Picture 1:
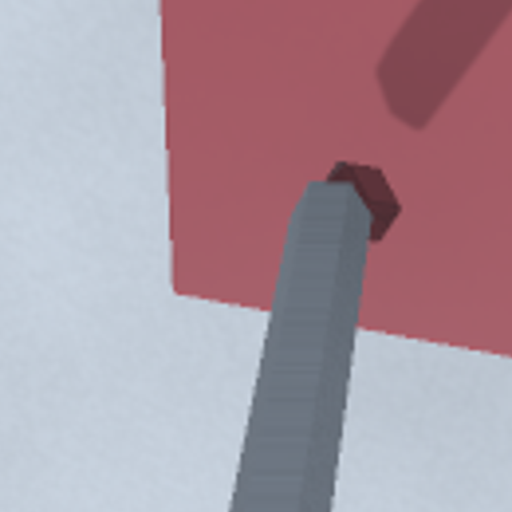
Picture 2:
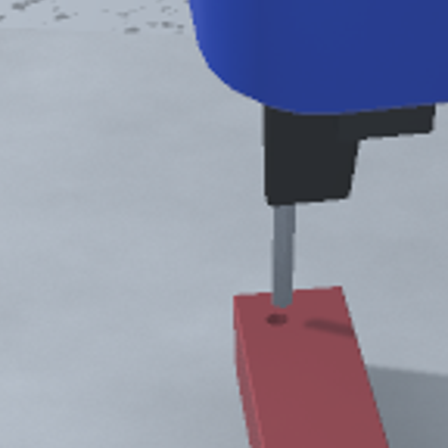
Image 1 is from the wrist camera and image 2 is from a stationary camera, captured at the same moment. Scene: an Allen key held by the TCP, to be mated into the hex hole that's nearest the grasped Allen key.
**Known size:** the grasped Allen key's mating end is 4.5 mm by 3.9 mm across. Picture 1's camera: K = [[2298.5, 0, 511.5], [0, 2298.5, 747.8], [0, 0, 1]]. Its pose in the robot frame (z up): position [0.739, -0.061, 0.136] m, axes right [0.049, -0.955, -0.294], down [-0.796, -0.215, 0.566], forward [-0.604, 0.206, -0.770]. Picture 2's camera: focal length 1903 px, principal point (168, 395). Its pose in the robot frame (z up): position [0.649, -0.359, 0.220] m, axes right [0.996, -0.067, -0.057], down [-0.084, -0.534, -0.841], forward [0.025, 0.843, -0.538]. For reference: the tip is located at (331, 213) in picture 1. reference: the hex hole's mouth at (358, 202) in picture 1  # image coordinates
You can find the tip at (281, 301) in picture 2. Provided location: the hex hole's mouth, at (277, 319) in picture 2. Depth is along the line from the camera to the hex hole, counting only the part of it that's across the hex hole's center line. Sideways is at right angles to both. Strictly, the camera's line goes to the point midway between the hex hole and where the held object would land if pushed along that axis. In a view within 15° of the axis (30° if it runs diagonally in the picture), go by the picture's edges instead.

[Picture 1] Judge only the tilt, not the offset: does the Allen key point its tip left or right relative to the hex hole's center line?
left
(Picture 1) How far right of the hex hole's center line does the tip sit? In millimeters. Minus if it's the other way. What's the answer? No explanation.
-0.7
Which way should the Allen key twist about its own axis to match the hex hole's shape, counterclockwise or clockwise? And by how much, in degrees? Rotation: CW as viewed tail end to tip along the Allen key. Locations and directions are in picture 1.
clockwise, 3°
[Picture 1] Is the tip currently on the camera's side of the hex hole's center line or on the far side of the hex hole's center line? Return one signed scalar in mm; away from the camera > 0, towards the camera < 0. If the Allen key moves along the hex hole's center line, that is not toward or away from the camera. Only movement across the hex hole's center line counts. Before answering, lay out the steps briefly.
Picture 1: tip at (331, 213), hex hole at (358, 202)
Picture 2: tip at (281, 301), hex hole at (277, 319)
Let g be the gap along the axis, d the offset away from picture 1's camera, and s the offset to the right in picture 1
s ≈ -0.7 mm
In picture 1 it looks 1.5 mm out along the axis: 0.51 g + 0.86 d = 1.5
In picture 2 it looks 3.7 mm out along the axis: 0.86 g + 0.27 d - 0.43 s = 3.7
Solving: g = 4.2 mm, d = -0.7 mm
Answer: -0.7
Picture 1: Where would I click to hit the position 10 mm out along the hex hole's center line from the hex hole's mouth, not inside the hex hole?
(294, 273)
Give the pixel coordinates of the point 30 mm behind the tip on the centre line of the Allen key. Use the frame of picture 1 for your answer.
(285, 483)
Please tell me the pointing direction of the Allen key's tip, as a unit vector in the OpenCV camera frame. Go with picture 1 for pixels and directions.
[0.01, -0.59, 0.80]
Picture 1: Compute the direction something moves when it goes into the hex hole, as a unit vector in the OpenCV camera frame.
[0.29, -0.57, 0.77]
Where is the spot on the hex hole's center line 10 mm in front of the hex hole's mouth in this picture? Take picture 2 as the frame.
(276, 277)
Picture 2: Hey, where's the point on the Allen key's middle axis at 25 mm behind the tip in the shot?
(284, 213)
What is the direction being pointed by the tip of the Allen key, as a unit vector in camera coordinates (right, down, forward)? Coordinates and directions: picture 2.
[0.02, 0.65, 0.76]
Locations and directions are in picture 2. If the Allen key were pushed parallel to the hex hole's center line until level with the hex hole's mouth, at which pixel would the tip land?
(282, 318)
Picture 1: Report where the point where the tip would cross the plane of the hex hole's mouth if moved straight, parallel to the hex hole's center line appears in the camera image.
(357, 185)
